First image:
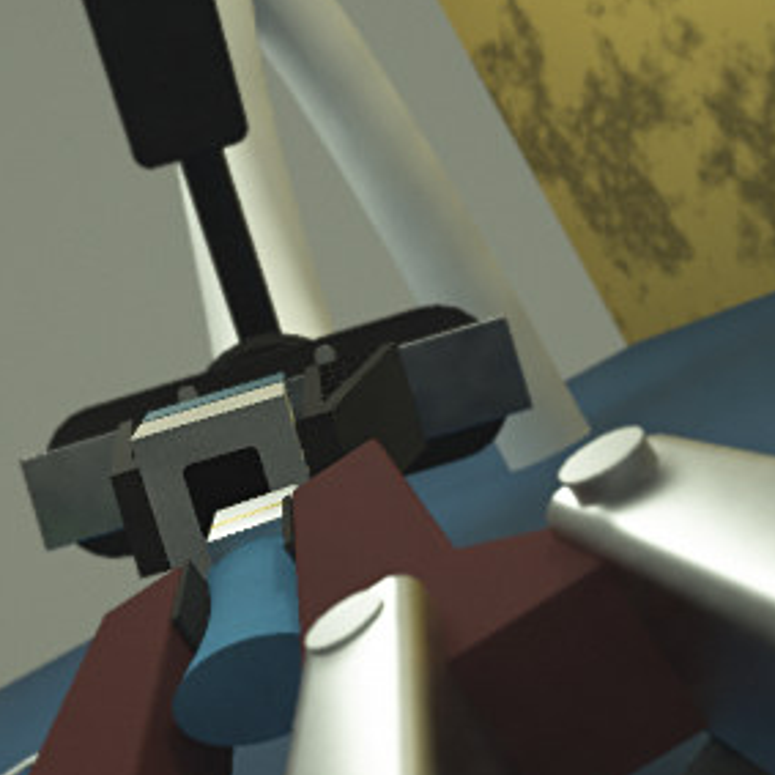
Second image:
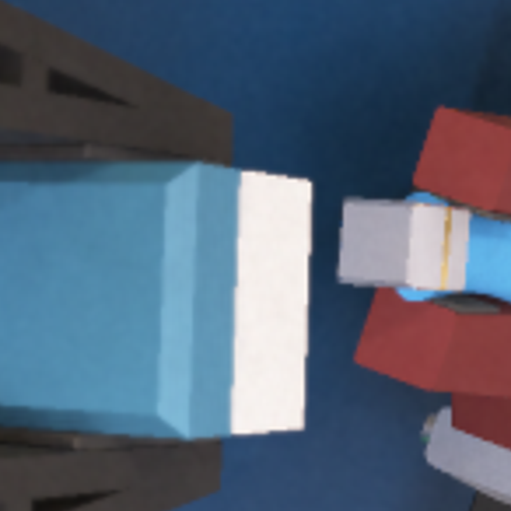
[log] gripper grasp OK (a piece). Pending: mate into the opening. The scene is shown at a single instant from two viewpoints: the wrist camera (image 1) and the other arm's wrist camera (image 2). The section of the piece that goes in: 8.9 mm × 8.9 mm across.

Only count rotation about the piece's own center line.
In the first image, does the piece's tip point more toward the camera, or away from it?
Away
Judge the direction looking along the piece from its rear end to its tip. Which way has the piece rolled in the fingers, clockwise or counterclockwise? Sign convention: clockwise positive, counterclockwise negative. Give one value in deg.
14
